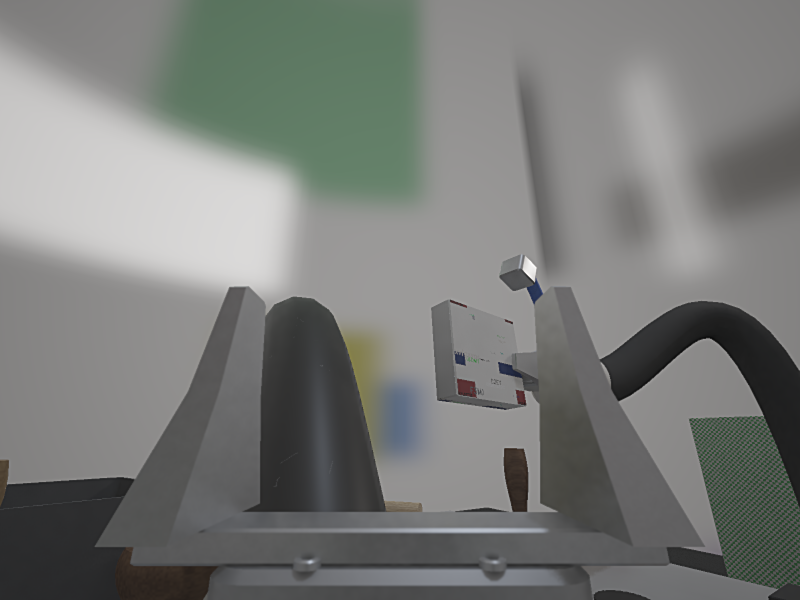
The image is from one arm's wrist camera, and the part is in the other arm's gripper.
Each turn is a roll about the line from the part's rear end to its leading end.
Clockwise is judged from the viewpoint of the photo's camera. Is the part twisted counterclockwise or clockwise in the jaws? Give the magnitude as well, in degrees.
5 degrees counterclockwise
